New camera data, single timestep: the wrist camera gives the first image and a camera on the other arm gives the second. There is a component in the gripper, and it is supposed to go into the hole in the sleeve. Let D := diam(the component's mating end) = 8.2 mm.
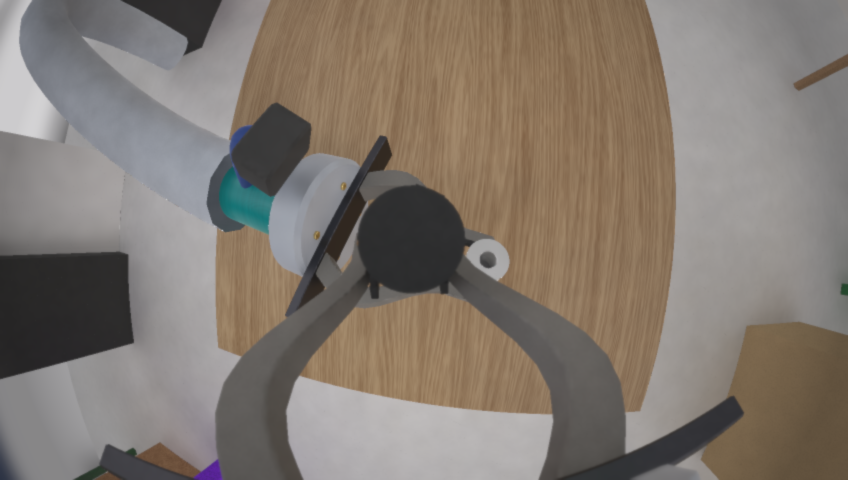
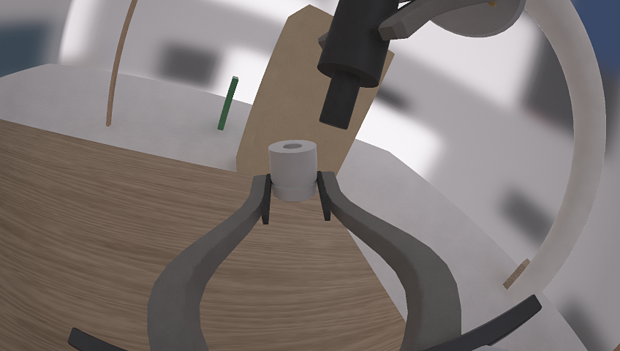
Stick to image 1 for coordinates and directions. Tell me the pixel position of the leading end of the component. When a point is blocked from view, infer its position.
(404, 239)

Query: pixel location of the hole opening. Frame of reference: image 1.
(488, 259)

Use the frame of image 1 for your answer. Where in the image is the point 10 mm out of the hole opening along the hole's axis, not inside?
(493, 253)

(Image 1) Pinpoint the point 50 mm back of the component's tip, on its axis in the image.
(407, 239)

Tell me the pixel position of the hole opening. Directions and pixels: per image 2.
(292, 145)

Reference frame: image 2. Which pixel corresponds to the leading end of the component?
(332, 125)

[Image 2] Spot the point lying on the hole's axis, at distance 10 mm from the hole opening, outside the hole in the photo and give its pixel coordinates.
(291, 124)

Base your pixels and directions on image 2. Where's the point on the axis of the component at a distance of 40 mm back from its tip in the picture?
(368, 5)

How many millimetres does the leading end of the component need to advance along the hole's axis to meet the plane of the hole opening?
16.2 mm

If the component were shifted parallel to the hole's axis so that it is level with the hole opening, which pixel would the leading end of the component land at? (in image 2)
(332, 179)

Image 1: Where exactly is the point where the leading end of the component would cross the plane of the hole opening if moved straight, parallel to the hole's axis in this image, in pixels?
(405, 251)

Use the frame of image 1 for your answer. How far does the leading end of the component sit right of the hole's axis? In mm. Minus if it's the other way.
-40.1

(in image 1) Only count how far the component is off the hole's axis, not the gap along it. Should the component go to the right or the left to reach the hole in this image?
The right

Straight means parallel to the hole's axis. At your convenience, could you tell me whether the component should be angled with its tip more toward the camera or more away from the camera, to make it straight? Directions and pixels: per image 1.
Toward

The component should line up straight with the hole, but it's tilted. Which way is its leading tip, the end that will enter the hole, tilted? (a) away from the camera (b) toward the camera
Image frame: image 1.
a

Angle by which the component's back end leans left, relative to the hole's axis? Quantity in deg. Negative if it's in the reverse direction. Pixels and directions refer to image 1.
-9.4

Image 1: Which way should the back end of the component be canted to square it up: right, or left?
It should be canted left.
